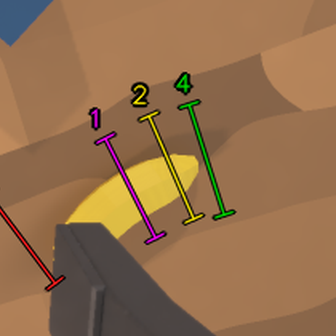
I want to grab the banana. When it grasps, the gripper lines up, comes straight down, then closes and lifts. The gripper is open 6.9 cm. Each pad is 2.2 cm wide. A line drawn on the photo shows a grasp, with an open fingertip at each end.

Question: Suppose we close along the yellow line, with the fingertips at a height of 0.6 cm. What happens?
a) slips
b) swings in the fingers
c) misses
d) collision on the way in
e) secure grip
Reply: e
